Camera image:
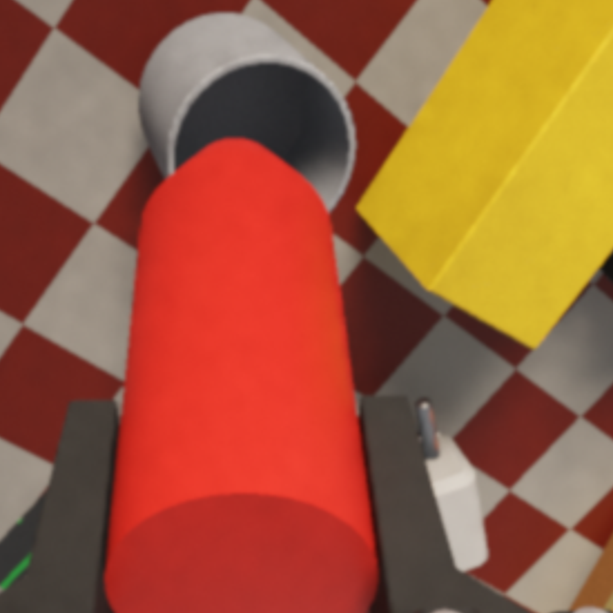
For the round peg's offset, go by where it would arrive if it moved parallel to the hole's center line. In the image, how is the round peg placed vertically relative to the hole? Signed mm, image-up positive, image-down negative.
+1.6 mm

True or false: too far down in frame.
False

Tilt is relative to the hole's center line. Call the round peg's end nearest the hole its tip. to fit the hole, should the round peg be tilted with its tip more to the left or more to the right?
left

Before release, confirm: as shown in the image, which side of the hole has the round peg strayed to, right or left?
Left

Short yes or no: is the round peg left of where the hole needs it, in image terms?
Yes

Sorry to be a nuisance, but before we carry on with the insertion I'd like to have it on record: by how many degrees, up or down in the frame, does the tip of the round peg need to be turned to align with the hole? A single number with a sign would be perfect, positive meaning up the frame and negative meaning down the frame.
-10.6°

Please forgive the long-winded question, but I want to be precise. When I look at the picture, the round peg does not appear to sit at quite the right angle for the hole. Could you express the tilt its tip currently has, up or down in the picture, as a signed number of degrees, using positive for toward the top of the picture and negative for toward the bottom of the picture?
+10.6°

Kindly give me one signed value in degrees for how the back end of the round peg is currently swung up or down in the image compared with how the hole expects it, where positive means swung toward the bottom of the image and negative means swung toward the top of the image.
+10.6°
